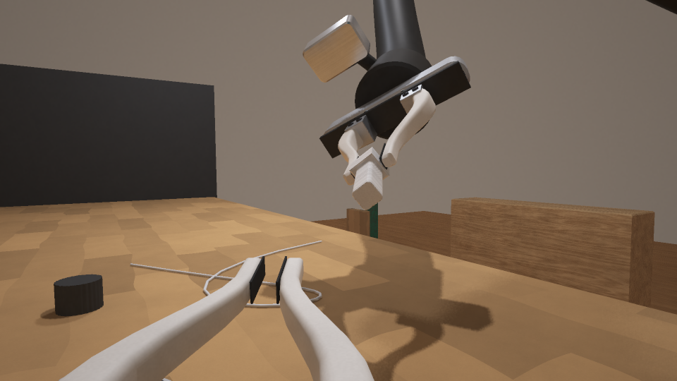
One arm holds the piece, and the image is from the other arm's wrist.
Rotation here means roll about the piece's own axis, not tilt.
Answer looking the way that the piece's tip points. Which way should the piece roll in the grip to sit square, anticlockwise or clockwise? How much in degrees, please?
9° anticlockwise
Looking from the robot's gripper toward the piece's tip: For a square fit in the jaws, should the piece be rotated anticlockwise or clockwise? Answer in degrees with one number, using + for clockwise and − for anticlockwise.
-9
